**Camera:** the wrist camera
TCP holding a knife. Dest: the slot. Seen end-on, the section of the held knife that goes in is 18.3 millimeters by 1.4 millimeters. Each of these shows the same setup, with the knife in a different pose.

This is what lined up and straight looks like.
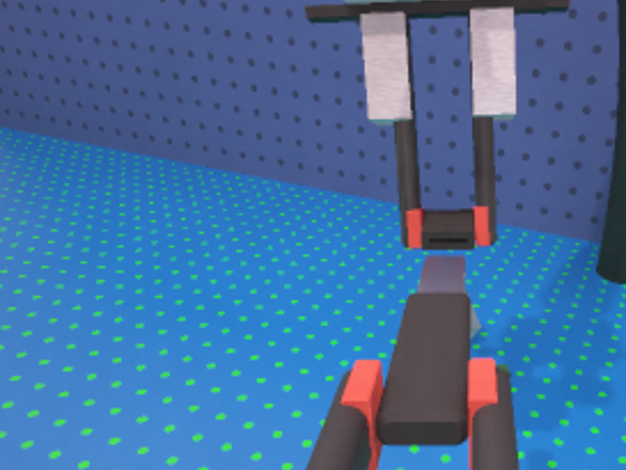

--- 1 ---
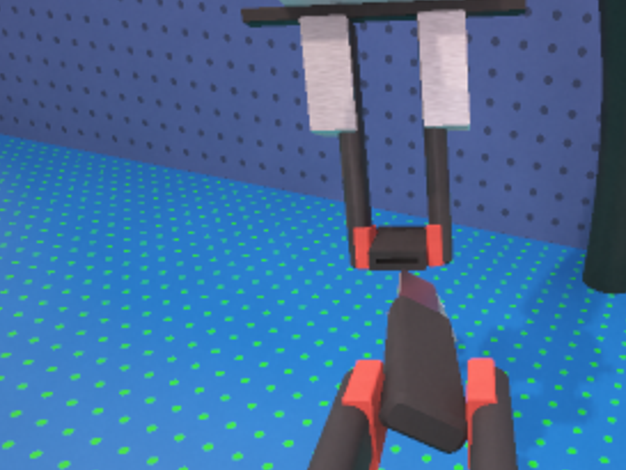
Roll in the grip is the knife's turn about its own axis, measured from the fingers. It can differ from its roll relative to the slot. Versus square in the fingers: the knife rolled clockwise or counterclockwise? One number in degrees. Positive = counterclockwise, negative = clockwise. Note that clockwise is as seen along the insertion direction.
-31
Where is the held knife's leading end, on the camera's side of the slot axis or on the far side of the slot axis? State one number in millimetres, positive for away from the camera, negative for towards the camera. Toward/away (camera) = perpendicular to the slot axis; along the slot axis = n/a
+4.5
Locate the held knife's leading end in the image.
(417, 277)
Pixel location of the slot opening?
(397, 260)
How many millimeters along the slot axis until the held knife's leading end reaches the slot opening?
Hard to tell at this size: probably 0 to 23 mm. A closer look would help.
